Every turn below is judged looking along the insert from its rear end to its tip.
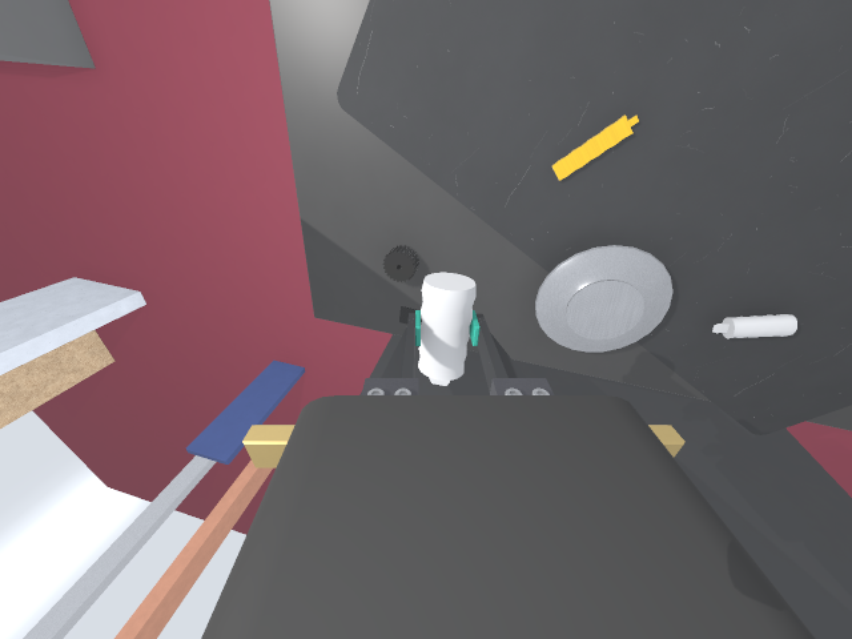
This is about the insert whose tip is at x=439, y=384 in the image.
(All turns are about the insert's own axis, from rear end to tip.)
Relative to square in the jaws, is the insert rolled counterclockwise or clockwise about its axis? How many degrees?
13° clockwise
